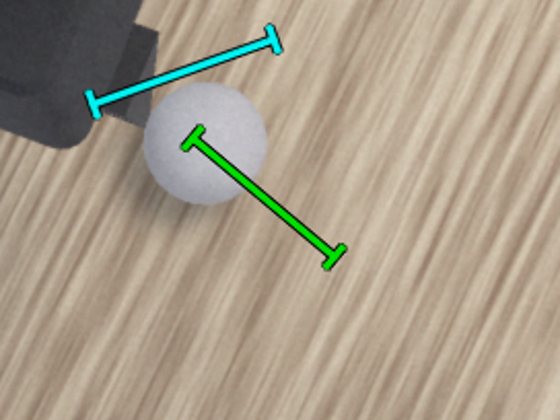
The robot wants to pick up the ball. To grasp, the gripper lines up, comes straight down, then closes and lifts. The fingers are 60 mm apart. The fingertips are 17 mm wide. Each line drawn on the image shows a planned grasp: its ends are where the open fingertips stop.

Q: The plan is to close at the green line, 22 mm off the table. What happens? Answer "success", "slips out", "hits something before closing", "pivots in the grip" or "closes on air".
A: hits something before closing
